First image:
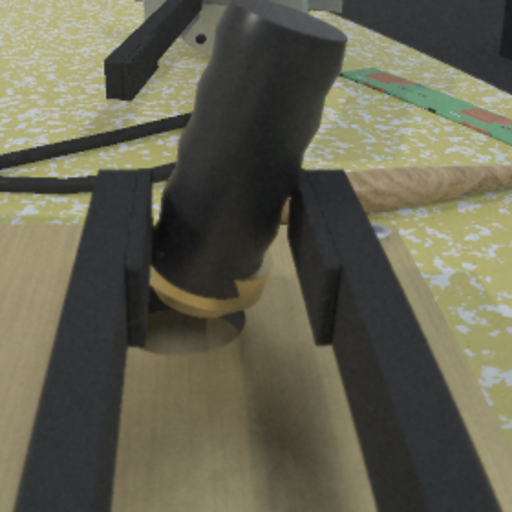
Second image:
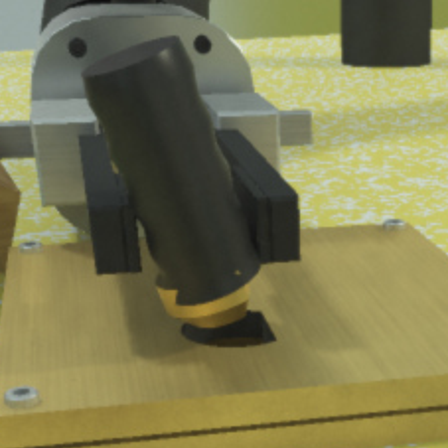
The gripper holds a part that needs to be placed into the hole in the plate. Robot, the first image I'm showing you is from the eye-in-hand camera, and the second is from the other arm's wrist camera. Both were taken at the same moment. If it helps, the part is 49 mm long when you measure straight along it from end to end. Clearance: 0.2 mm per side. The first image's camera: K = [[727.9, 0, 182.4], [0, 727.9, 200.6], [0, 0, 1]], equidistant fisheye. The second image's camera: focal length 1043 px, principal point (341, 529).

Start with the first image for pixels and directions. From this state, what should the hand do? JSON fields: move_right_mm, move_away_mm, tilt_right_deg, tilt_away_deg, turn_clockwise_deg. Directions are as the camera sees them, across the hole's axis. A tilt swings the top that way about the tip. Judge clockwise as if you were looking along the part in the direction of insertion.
{"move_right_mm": -2.0, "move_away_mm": -1.2, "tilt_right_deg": -17, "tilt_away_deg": -1, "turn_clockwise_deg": -12}
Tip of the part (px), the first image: (191, 292)
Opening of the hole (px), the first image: (179, 316)
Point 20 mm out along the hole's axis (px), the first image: (179, 212)
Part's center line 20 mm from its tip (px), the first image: (228, 190)
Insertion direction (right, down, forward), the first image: [0.00, 0.90, 0.43]
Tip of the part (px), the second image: (226, 310)
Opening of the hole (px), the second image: (237, 327)
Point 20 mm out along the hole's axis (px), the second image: (231, 228)
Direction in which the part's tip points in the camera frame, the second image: [0.28, 0.79, 0.54]
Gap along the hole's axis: 4.1 mm
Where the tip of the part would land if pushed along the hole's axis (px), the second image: (228, 330)
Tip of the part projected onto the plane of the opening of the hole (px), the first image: (191, 312)

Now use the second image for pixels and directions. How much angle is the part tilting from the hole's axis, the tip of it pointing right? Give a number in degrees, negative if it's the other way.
17

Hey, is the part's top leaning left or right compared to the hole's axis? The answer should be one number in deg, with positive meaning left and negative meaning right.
17

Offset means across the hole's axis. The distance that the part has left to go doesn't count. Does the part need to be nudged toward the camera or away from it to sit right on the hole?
Away from it

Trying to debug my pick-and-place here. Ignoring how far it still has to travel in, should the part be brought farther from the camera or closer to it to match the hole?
Farther
